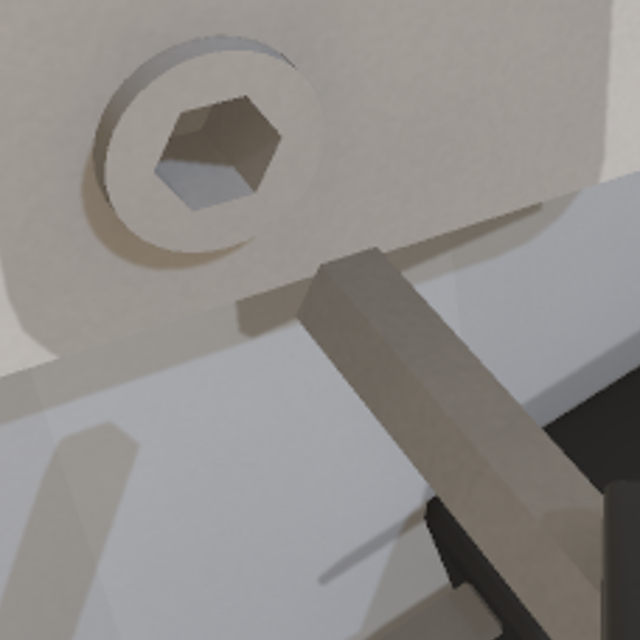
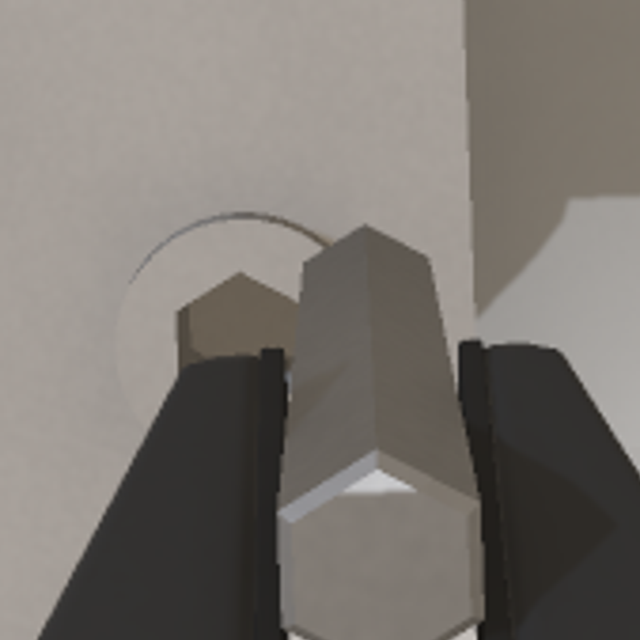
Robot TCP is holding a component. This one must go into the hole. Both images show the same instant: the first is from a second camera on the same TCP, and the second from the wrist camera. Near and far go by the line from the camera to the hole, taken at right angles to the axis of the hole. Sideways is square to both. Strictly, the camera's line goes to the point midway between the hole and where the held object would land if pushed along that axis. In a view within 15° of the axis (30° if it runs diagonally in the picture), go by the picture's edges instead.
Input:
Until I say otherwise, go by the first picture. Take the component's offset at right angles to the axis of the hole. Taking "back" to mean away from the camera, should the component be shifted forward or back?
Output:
forward
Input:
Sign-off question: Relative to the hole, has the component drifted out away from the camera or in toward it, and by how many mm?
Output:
Out away from the camera, 8.9 mm
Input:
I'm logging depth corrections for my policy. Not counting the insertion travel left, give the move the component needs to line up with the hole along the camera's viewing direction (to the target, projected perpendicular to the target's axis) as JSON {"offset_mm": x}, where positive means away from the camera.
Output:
{"offset_mm": -8.9}
